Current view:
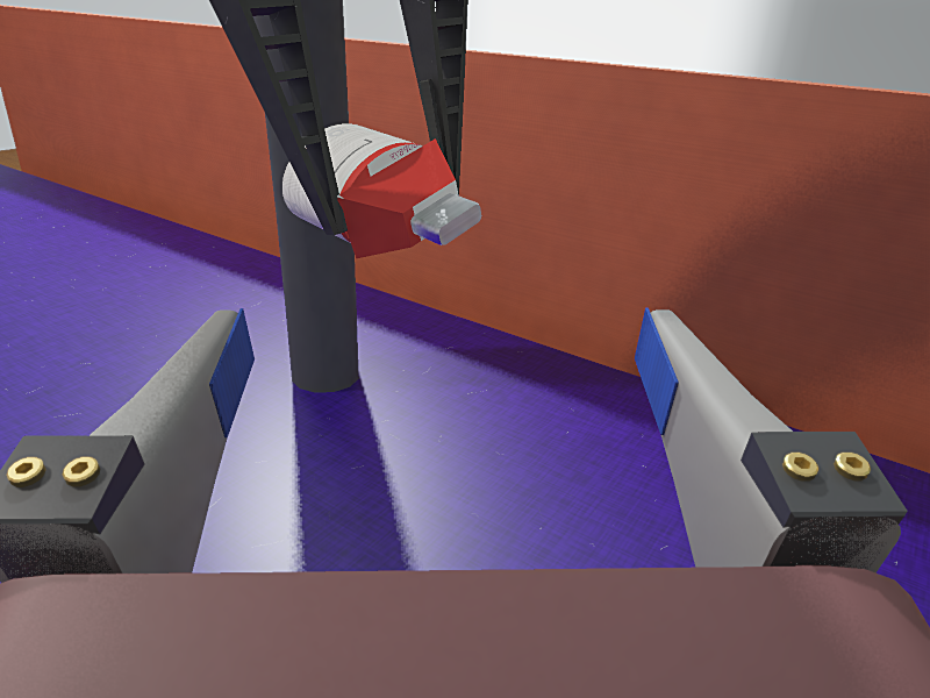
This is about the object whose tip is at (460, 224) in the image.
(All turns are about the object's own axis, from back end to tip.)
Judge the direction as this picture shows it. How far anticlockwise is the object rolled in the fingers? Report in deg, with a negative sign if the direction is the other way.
14
